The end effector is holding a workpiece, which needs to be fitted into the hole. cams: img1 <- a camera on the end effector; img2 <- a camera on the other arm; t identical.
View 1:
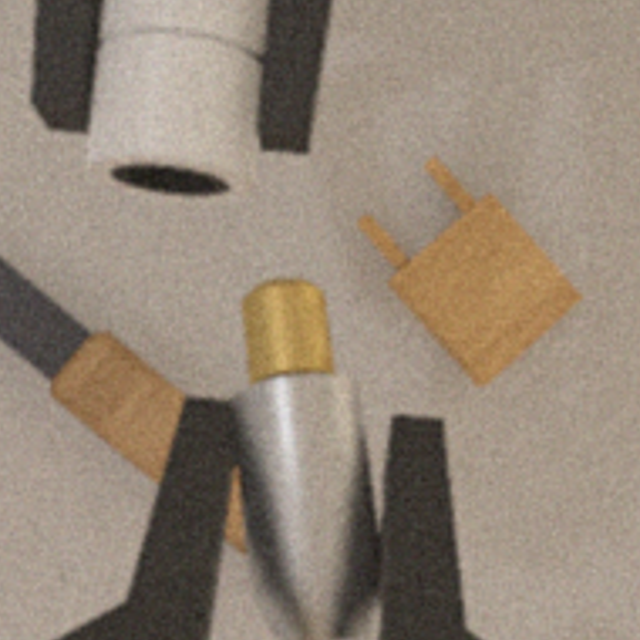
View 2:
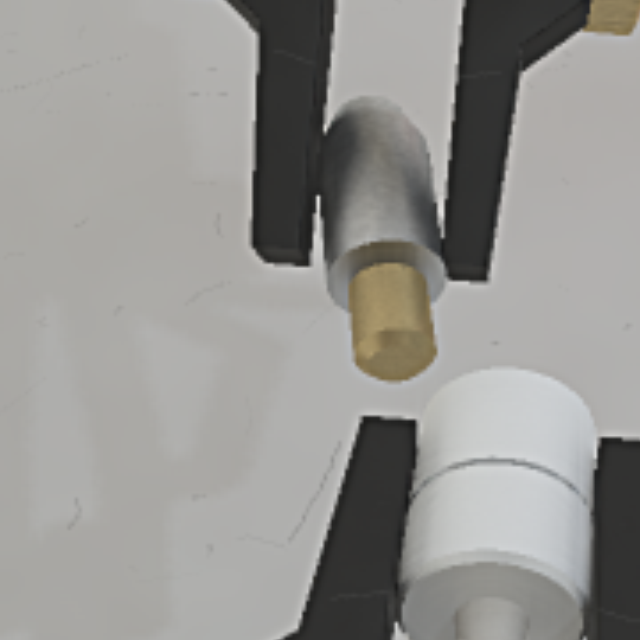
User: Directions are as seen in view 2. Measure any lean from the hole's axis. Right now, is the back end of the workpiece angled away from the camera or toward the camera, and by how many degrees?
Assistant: Toward the camera, 10 degrees

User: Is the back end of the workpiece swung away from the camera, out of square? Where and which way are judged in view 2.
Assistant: No
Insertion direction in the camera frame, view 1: [0.08, -0.99, 0.11]
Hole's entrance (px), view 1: (170, 180)
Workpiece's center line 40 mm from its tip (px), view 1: (321, 607)
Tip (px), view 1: (281, 288)
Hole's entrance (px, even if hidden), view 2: (508, 431)
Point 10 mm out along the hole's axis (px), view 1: (162, 259)
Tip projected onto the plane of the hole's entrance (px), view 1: (290, 195)

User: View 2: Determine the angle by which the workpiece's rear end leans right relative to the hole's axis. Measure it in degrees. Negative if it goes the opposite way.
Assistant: -13

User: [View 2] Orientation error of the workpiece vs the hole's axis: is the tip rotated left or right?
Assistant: Right
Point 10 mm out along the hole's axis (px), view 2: (513, 376)

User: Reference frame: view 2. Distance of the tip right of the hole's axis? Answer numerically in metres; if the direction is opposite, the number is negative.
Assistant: -0.0149

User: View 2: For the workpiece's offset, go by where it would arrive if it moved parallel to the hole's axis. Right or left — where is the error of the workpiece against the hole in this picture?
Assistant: Left
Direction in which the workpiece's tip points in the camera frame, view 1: [-0.13, -0.95, 0.28]
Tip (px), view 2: (396, 364)

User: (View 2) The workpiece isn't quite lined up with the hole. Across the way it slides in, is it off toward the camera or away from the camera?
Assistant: away

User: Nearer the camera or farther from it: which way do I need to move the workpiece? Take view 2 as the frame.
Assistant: Nearer the camera.
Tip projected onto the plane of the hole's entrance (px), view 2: (384, 429)
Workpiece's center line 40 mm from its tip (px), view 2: (371, 144)
